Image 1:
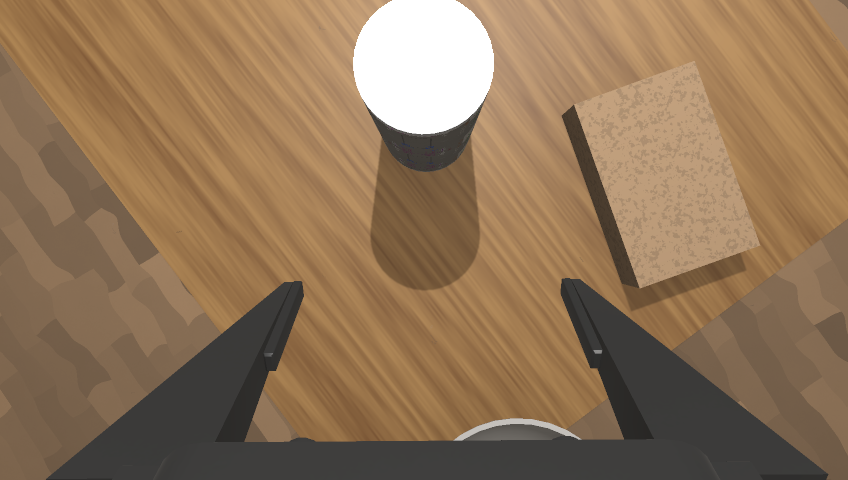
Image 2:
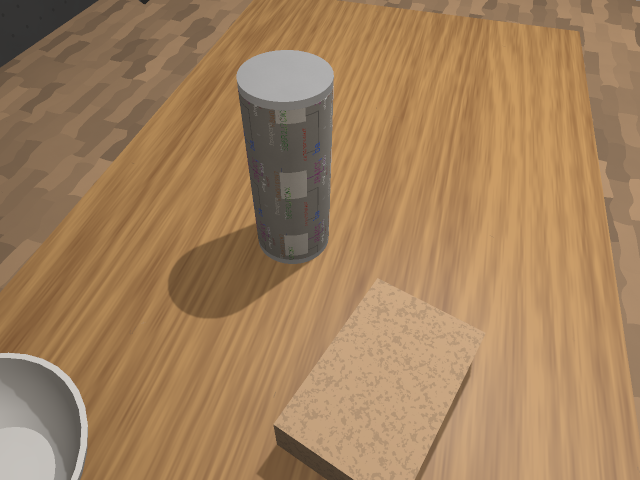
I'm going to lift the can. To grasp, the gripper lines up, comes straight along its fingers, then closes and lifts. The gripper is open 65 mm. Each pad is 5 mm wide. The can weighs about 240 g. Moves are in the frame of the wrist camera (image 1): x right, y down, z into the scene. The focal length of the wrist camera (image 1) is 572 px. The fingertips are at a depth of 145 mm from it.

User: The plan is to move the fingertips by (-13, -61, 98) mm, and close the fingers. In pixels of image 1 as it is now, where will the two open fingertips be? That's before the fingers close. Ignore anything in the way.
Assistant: (322, 126) and (475, 124)

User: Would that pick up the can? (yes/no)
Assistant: no

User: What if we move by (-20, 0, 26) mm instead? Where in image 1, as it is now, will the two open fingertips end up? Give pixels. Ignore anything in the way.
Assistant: (253, 280) and (470, 278)

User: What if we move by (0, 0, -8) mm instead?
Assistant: (296, 290) and (568, 288)
